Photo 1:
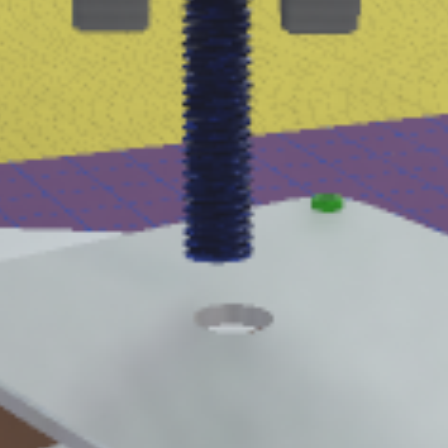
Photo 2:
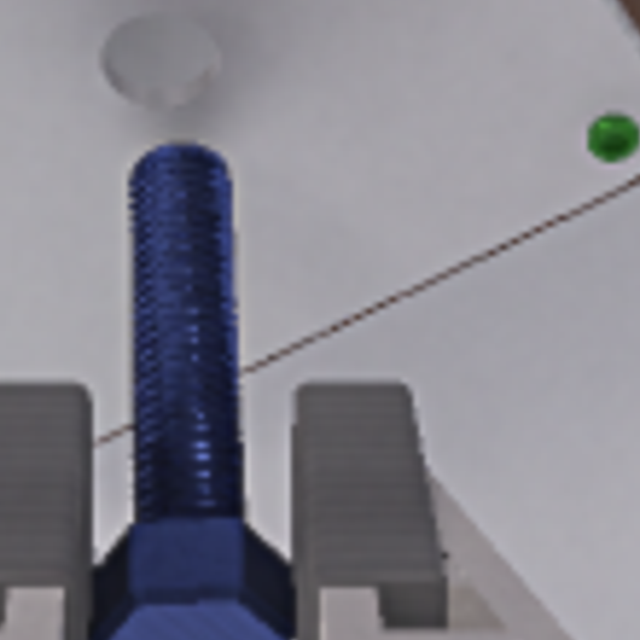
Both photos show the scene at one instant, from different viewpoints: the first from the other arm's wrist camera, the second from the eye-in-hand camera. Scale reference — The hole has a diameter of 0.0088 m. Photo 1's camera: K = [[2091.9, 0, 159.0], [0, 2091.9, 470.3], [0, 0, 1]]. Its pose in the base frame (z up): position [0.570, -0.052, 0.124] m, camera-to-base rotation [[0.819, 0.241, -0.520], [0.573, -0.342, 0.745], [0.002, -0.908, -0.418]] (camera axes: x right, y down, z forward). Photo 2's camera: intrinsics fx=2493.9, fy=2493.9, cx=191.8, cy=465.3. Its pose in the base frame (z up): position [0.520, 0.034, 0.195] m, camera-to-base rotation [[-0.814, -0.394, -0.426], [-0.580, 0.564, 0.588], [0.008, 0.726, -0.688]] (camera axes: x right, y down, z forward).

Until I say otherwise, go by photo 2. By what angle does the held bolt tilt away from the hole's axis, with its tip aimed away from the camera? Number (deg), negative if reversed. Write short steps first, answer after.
If it were straight, the held bolt would be seen about 40° from end-on
It's seen about 46° from end-on
Its rear end leans 46 - 40 = 6° away from the camera, so its tip points towards the camera
Answer: -6

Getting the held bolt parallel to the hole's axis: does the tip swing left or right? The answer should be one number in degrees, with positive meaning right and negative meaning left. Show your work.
Tip at [180, 176]
30 mm back along its center line: [189, 495]
If it were straight, that would be at [182, 462]
The difference has a component of 6.4 px right
At about 14.69 px/mm, that's 6.4 / 14.69 = 0.4 mm
Its rear end leans asin(0.4 / 30) = 1° that way, so its tip points left
Answer: 1

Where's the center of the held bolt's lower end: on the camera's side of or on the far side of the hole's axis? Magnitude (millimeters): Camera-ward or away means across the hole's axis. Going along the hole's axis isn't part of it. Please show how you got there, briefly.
Photo 2: tip at [180, 176], hole at [159, 60]
Photo 1: tip at [217, 255], hole at [233, 318]
Let g be the gap along the axis, d the offset away from photo 2's camera, and s the offset to the right in photo 2
s ≈ 1.5 mm
In photo 2 it looks 8.6 mm out along the axis: 0.61 g + 0.8 d - 0.01 s = 8.6
In photo 1 it looks 6.9 mm out along the axis: 0.94 g + 0.35 d - 0.02 s = 6.9
Solving: g = 4.7 mm, d = 7.2 mm
Answer: 7.2 mm to the far side

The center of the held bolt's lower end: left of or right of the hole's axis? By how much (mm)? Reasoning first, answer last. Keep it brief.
Tip at [180, 176], hole at [159, 60]
Gap along the axis ≈ 4.6 mm
Pushed straight in, it lands at [180, 137]
Its miss has a component of 20.0 px right
Scale that way ≈ 13.16 px/mm
Offset = 20.0 / 13.16 = 1.5 mm
Answer: 1.5 mm right
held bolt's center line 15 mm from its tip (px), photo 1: [217, 120]
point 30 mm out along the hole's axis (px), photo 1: [238, 43]
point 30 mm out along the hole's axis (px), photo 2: [159, 337]
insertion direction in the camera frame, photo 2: [-0.01, -0.73, 0.69]
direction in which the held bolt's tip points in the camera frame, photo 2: [-0.02, -0.80, 0.60]
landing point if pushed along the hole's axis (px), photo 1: [217, 295]

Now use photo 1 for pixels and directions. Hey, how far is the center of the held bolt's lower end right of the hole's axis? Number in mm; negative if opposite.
-1.8

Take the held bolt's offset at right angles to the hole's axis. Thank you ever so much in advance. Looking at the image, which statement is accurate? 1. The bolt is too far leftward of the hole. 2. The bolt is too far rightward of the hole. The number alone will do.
1

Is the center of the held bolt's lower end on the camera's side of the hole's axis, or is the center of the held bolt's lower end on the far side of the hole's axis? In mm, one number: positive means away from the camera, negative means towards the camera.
7.2
